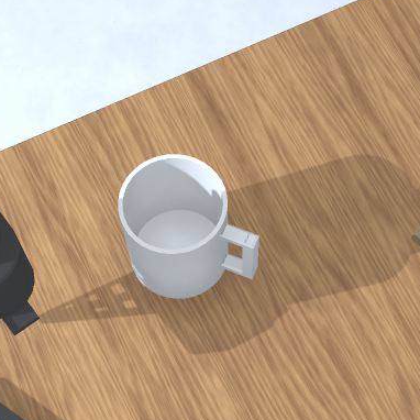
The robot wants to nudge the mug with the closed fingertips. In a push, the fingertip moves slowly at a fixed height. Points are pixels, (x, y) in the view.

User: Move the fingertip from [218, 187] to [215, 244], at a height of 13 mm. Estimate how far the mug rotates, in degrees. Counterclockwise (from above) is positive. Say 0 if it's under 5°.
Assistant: -25
